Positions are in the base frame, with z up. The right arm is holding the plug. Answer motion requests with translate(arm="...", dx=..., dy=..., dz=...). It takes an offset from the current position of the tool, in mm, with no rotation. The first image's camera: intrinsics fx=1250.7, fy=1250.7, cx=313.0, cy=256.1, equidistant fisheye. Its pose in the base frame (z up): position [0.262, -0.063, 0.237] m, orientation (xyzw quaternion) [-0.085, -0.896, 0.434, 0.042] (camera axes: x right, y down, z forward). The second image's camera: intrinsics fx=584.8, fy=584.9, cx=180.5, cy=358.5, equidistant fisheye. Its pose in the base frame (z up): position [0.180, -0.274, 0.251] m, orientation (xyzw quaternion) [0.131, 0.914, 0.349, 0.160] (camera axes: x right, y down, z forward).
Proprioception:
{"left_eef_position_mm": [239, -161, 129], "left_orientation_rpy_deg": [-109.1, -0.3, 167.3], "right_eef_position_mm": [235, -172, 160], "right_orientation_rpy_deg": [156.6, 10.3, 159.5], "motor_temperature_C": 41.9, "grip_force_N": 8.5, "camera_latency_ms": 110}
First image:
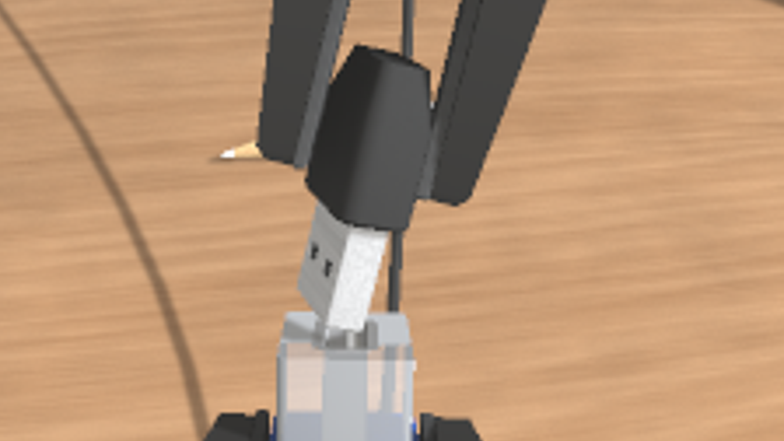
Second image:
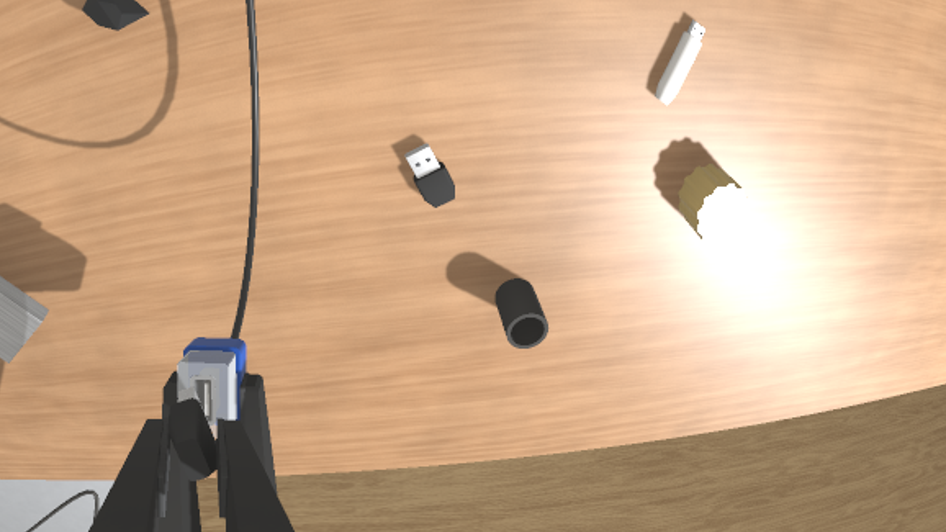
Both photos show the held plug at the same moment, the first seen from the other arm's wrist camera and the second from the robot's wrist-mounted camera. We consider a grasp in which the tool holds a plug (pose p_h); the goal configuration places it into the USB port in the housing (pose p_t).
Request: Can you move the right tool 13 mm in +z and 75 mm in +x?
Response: translate(arm="right", dx=75, dy=0, dz=13)
